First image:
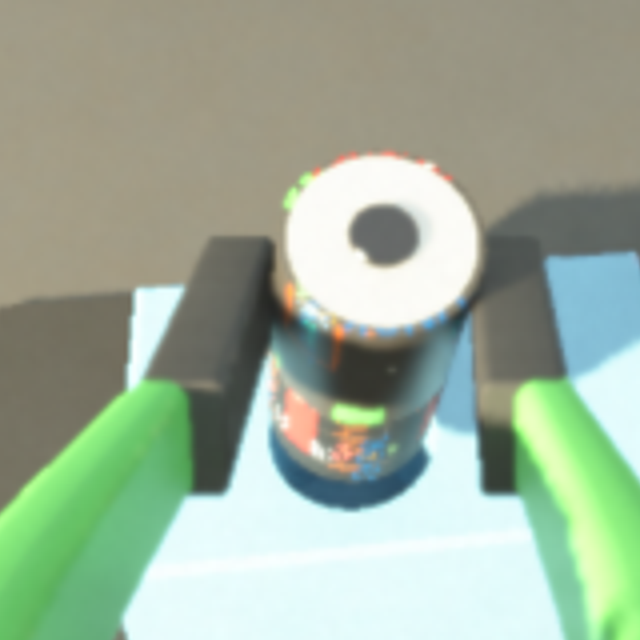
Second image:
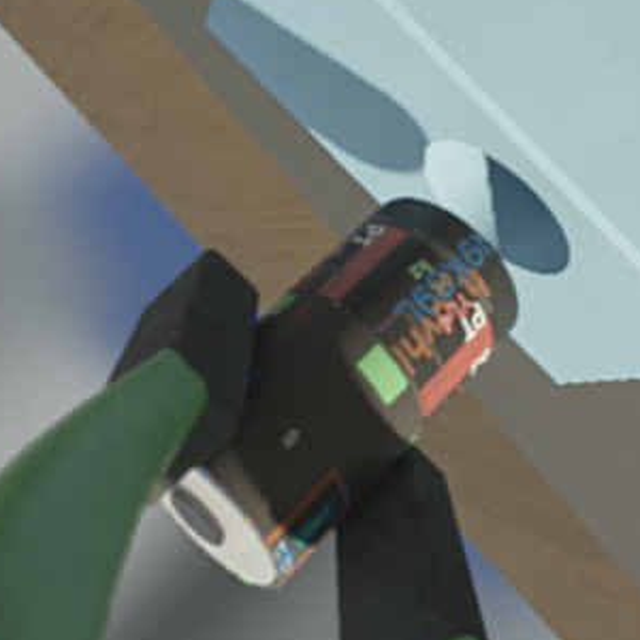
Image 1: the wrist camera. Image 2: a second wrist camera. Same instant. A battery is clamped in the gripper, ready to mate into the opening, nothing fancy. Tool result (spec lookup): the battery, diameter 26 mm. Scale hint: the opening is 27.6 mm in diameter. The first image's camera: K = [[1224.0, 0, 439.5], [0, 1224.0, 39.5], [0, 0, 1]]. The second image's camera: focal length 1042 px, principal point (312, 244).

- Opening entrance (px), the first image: (353, 432)
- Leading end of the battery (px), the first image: (352, 397)
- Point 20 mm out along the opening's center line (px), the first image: (351, 358)
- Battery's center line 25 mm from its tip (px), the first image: (366, 326)
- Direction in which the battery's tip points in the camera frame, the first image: [-0.13, 0.62, 0.77]
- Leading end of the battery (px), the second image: (444, 268)
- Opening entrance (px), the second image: (494, 209)
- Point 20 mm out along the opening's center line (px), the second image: (409, 303)
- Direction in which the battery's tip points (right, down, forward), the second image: [0.66, -0.59, 0.47]
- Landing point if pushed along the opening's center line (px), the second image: (501, 207)
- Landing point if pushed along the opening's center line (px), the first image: (353, 445)
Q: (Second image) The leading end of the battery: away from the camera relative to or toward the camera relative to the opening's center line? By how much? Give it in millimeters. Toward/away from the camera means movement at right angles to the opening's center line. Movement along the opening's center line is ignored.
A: 2 mm toward
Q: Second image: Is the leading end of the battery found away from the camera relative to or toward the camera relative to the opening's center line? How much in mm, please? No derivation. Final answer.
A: 2 mm toward
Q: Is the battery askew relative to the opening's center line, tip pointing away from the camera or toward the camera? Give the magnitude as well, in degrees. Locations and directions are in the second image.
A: 12.4° away
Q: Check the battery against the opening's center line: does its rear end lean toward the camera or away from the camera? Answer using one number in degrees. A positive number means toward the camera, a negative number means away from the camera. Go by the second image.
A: +12.4
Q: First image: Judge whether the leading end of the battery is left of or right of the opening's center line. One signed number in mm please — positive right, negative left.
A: 0
